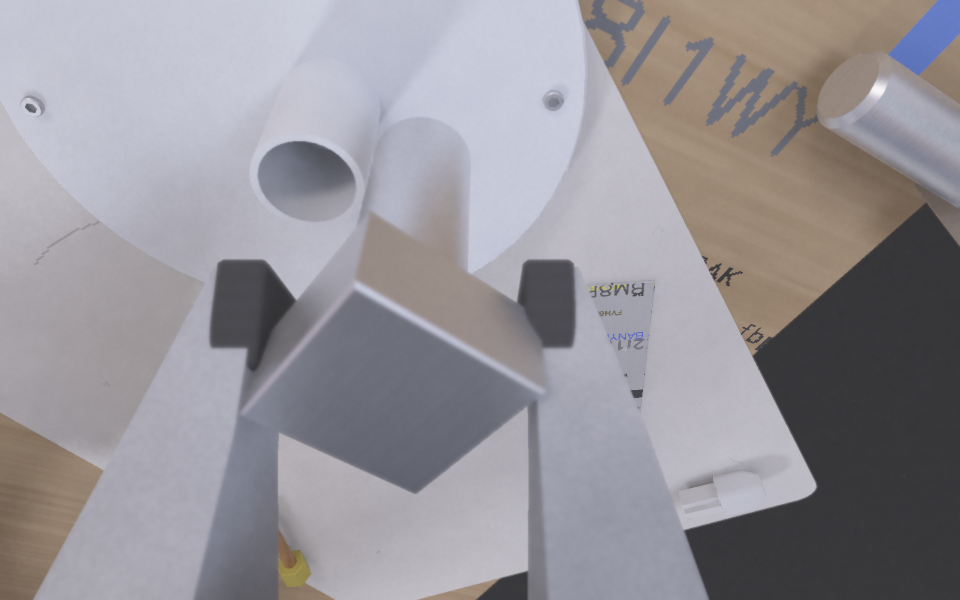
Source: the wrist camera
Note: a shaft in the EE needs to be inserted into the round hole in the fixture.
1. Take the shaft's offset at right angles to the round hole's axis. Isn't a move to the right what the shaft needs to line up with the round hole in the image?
No
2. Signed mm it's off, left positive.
-20.9 mm
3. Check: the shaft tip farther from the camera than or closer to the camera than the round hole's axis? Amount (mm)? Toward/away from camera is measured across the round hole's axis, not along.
Closer, 12.8 mm
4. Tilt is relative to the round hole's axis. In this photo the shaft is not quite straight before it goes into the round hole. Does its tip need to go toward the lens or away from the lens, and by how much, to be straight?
Toward the lens, 4°
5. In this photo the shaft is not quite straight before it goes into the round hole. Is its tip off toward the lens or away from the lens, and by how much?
Away from the lens, 4°
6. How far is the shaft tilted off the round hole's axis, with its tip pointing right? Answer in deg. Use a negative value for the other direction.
+1
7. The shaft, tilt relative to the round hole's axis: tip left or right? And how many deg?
Right, 1°
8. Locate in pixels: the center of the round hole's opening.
[307, 183]
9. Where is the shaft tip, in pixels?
[423, 157]
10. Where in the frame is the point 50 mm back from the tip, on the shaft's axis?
[399, 333]
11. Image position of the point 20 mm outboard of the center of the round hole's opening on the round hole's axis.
[287, 247]
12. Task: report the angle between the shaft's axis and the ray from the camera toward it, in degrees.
29°
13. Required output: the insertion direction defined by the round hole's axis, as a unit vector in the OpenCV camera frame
[0.00, -0.70, 0.72]
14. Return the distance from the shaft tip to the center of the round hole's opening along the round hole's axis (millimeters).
0.7 mm
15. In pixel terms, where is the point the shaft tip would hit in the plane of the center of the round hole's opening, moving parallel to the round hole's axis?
[423, 155]
